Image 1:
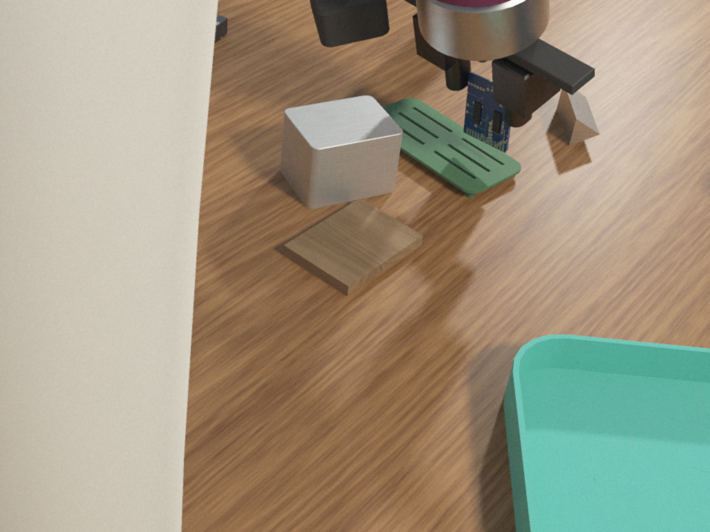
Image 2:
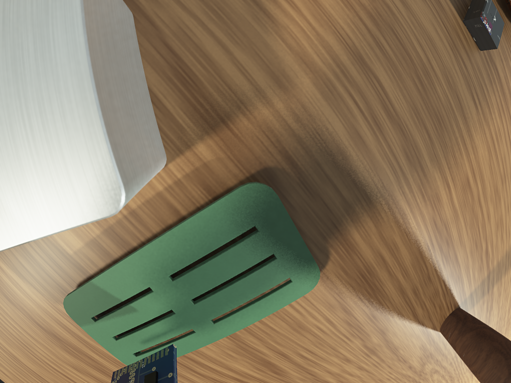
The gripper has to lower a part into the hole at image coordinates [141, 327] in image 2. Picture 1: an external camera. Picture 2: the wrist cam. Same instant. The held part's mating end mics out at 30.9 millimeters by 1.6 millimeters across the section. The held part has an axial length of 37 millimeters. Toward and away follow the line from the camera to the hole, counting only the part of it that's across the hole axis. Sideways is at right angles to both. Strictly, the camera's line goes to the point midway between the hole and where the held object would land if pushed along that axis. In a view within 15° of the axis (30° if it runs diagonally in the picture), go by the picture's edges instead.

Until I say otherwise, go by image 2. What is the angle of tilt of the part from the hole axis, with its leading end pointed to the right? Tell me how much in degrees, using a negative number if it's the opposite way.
-3
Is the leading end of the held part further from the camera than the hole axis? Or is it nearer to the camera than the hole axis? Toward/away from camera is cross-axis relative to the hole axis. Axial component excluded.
further
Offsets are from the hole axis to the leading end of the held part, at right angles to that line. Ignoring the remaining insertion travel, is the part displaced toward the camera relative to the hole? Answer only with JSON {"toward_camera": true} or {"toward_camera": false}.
{"toward_camera": false}
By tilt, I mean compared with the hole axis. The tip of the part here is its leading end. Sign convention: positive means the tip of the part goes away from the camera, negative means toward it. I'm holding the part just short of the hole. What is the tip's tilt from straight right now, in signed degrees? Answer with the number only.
5
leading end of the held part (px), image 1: (485, 142)
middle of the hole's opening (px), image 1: (468, 157)
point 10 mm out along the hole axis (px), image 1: (471, 142)
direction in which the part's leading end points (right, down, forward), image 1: [-0.03, 0.82, 0.58]
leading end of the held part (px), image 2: (142, 360)
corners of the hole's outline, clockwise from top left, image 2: (112, 337), (171, 310), (175, 313), (116, 340)
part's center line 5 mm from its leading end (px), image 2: (141, 370)
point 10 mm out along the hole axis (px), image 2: (136, 347)
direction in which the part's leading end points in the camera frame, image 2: [-0.26, -0.19, 0.95]
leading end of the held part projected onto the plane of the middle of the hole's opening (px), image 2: (146, 341)
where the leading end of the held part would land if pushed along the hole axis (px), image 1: (481, 157)
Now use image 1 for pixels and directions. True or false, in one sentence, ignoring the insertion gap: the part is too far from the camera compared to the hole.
True, it is too far from the camera.
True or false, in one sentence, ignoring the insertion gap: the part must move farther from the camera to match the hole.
False, it must not move farther from the camera.
